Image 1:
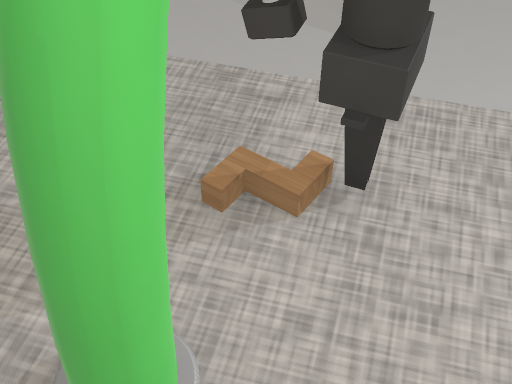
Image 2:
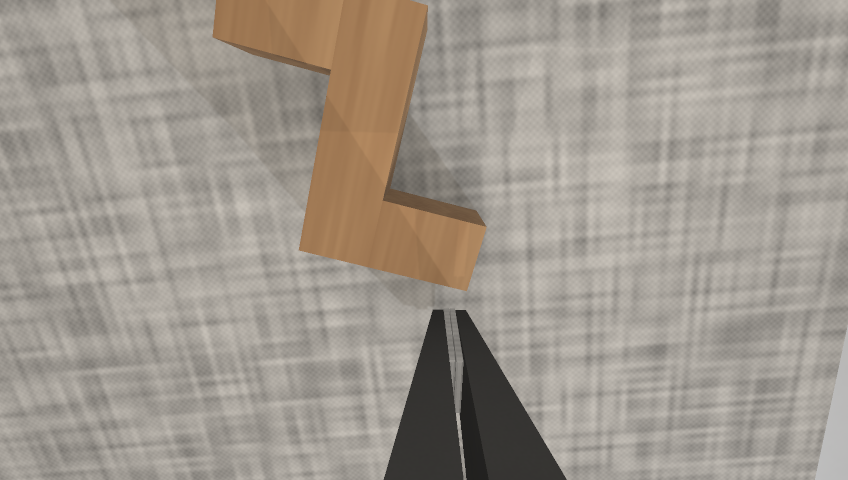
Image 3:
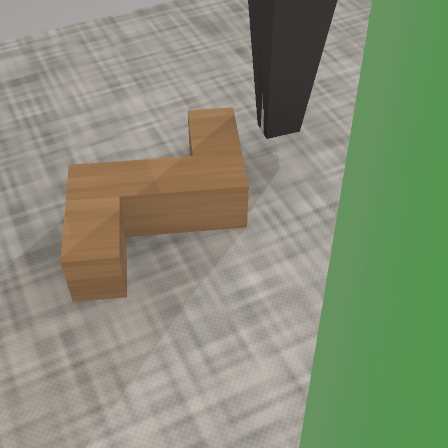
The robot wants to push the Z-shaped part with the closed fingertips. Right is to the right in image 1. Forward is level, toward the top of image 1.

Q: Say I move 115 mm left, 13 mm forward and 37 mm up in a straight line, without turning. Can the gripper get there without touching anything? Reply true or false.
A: false
